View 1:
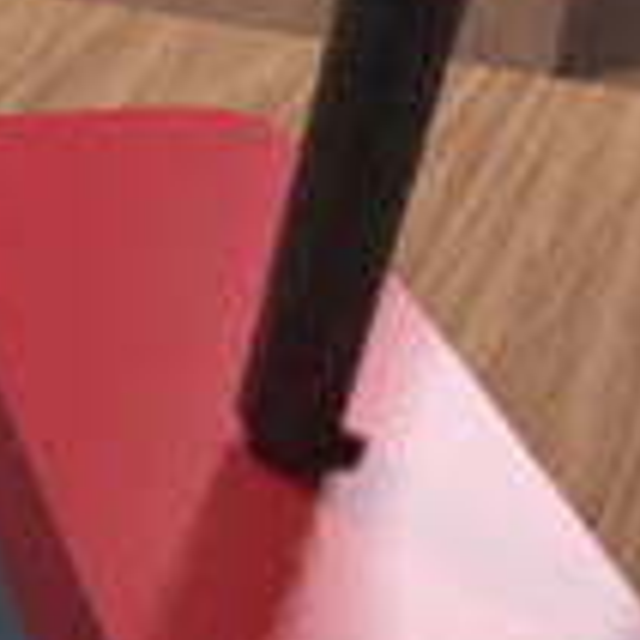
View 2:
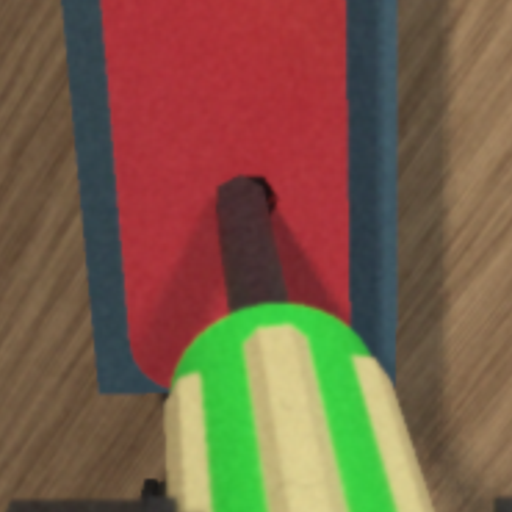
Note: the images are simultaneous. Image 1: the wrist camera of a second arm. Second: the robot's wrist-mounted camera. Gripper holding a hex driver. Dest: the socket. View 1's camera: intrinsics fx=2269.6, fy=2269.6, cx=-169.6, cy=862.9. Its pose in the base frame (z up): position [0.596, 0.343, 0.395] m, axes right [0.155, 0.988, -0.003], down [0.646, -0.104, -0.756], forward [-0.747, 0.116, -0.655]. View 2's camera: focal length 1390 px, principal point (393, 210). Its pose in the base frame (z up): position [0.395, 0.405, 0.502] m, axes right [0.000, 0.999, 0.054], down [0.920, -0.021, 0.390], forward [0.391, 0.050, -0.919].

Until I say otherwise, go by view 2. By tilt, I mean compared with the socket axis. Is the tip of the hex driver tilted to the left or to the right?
The tip is tilted to the left.

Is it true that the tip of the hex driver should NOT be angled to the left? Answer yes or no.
yes

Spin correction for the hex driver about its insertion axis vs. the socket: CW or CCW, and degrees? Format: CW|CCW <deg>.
CW 24.0

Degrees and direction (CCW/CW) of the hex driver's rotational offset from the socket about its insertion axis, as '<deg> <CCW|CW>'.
24.0 CCW
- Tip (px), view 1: (284, 431)
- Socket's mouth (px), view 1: (308, 444)
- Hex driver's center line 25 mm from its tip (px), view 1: (385, 60)
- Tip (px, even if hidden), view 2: (239, 197)
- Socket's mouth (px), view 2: (250, 200)
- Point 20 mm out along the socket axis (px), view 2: (243, 260)
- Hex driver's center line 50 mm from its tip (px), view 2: (270, 372)
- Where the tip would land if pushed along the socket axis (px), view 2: (239, 195)
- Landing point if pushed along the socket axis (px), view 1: (283, 440)

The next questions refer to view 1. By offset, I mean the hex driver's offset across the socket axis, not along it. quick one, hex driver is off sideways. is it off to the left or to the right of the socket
to the left

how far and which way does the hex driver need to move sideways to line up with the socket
2 mm right
